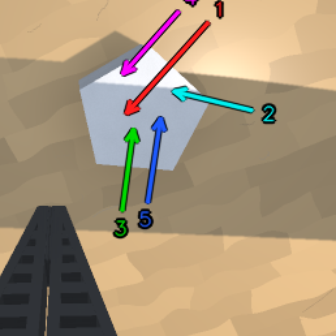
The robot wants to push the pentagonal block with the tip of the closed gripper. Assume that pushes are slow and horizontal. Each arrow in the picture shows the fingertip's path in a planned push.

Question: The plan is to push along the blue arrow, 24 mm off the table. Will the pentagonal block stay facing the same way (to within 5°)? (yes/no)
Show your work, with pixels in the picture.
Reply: The push goes from [147, 201] to [160, 118].
In the picture, it goes mostly up.
The center of mass is at [136, 109].
The push's line passes right of the center of mass.
Pushing up, right of the center of mass, turns it counterclockwise.
Answer: no
